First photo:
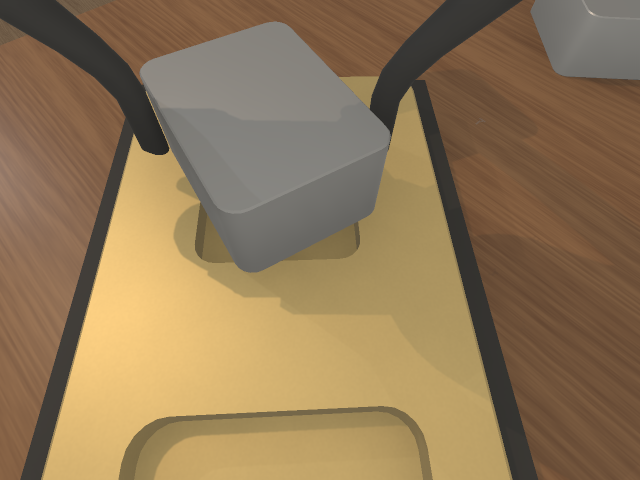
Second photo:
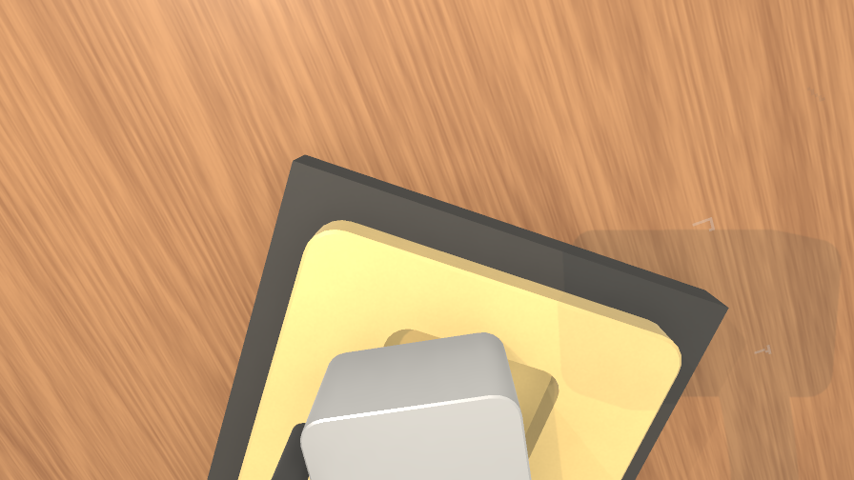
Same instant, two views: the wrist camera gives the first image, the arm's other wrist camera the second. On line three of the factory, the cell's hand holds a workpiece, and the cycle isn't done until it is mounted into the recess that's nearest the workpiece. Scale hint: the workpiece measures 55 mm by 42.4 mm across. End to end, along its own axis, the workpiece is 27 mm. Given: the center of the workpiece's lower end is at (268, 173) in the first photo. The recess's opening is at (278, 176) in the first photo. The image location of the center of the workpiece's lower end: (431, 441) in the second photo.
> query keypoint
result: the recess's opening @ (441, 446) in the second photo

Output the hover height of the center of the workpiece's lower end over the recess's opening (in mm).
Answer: 0.2 mm
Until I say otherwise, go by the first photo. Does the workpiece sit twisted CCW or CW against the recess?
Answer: It sits twisted 29° CCW.
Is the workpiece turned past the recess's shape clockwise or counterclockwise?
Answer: counterclockwise
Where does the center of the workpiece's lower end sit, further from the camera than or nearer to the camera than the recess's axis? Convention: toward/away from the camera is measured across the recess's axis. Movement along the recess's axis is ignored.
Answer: Further
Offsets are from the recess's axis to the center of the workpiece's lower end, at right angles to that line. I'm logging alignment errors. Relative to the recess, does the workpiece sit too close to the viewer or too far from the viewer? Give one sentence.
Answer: It sits too far from the viewer.
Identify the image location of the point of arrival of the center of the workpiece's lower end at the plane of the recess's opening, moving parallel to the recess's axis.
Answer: (268, 174)
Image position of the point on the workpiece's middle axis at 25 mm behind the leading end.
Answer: (259, 105)
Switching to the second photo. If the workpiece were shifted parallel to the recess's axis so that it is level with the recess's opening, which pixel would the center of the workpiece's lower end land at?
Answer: (431, 440)
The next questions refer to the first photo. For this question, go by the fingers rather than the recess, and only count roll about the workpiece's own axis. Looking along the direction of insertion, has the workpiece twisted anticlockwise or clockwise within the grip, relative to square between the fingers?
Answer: anticlockwise
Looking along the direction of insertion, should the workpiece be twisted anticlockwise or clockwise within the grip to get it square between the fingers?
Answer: clockwise
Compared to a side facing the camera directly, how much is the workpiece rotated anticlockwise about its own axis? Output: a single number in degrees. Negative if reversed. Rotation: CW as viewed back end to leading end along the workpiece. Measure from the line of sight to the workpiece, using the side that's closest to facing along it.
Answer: 21
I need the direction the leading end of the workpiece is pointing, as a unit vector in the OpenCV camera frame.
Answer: [-0.02, 0.52, 0.86]
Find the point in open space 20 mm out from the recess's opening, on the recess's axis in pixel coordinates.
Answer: (272, 123)
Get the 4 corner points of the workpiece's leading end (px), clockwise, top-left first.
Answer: (166, 141), (286, 95), (382, 209), (244, 280)
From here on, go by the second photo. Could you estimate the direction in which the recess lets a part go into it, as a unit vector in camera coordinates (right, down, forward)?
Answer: [0.02, -0.28, 0.96]
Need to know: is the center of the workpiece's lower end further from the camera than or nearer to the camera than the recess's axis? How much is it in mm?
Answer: Nearer, 1.7 mm
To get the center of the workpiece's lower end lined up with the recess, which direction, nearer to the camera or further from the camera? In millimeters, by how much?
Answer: Further, 1.7 mm
